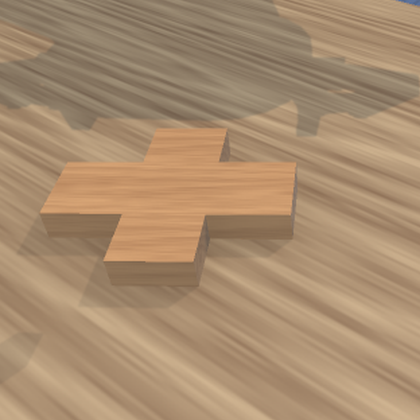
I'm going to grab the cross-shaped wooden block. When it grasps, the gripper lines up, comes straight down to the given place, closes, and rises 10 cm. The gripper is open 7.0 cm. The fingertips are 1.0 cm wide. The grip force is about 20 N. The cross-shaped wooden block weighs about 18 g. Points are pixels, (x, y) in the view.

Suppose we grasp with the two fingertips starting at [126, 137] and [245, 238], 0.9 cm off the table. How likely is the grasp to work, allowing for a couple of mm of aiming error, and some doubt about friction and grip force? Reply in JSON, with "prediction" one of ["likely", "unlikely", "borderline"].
{"prediction": "borderline"}
